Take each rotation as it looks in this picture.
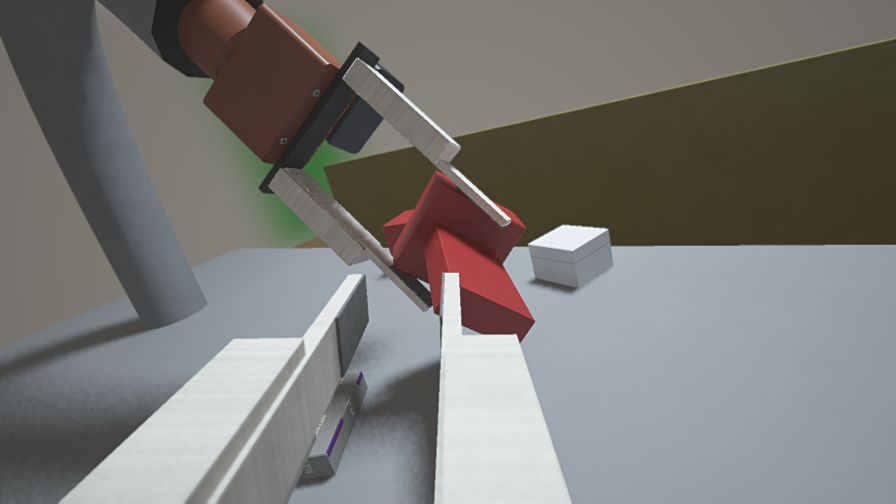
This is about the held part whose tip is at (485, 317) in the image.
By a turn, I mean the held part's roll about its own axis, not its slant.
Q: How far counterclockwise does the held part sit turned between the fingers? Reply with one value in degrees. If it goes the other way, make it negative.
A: 10
